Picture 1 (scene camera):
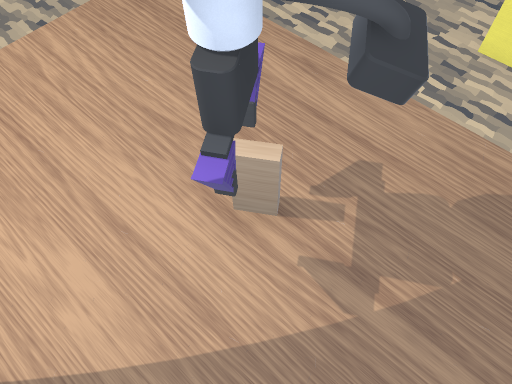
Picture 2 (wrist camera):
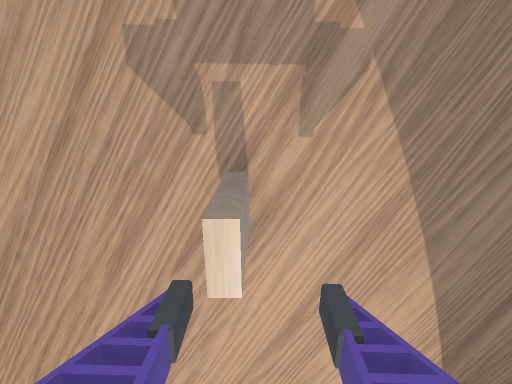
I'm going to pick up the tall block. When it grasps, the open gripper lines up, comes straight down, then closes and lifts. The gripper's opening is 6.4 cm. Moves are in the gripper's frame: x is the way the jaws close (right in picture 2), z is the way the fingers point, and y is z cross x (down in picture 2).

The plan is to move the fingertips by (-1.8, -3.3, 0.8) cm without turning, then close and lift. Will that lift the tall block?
No

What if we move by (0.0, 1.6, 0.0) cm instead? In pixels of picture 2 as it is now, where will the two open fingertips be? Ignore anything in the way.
(194, 320) and (317, 323)

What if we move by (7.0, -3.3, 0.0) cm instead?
(338, 239) and (477, 243)
